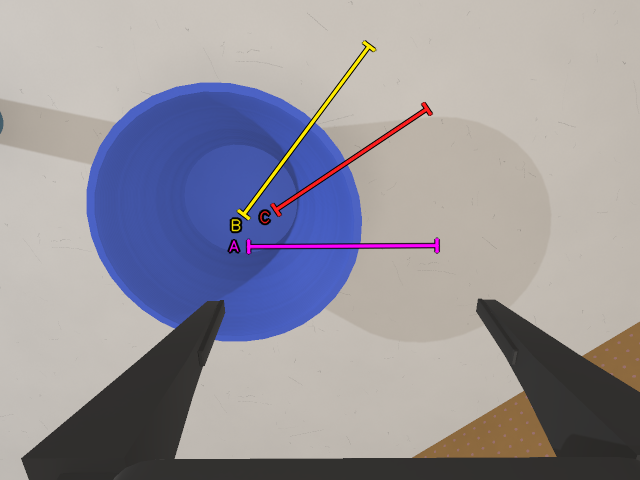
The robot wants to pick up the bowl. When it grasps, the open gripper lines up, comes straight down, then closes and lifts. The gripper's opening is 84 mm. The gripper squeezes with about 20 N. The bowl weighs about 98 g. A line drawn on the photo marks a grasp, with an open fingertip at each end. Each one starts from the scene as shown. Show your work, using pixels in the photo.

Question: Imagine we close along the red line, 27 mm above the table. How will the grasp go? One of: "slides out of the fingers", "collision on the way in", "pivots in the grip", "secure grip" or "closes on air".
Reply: Open fingertips: [275, 209] and [426, 108]
Way in: clear.
The fingers overlap it by 18 mm from their tips.
Width at the pads: 16 mm
Once gripped, the pads press on it about 25° from head-on.
Weight: about 98 g
Center of mass: [235, 210], 54 mm horizontally from the middle of where it's gripped
That's more twist than the pads can resist.
Answer: pivots in the grip

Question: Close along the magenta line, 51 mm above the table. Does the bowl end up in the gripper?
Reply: Open fingertips: [248, 246] and [437, 245]
Way in: clear.
Between the pads: nothing. They close 6 mm short of it.
Answer: No
